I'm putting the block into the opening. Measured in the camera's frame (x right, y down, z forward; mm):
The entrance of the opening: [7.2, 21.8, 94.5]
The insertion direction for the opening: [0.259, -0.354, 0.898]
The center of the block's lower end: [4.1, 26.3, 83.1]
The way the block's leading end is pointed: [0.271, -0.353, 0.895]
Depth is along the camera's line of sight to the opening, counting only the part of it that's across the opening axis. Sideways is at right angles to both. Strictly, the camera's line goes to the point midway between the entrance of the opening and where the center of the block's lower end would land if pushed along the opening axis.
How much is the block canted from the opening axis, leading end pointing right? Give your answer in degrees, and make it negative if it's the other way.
+0.7
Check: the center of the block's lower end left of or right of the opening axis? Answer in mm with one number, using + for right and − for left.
+0.2
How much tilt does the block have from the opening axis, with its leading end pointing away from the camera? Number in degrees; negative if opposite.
-0.2
